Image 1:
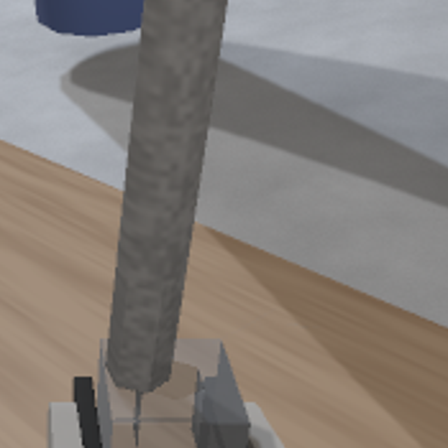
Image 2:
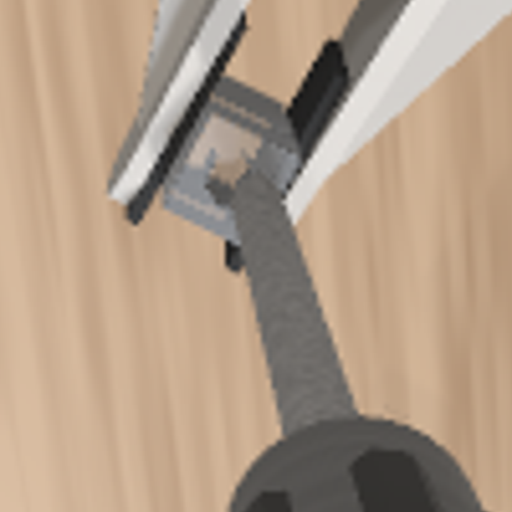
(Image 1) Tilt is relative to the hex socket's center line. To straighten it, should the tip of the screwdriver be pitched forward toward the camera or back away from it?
The tip should be pitched forward toward the camera.
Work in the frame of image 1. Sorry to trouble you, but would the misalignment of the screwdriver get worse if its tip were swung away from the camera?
Yes
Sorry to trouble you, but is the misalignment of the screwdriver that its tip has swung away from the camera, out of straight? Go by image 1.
Yes
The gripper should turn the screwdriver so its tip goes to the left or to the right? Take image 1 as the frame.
So the tip goes to the right.
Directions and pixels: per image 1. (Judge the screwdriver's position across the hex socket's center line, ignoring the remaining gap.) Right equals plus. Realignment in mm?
2.5 mm
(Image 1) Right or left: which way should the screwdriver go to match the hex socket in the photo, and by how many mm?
Right, 2.5 mm
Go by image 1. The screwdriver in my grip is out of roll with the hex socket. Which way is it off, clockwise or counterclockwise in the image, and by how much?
Counterclockwise, by 13.0°.
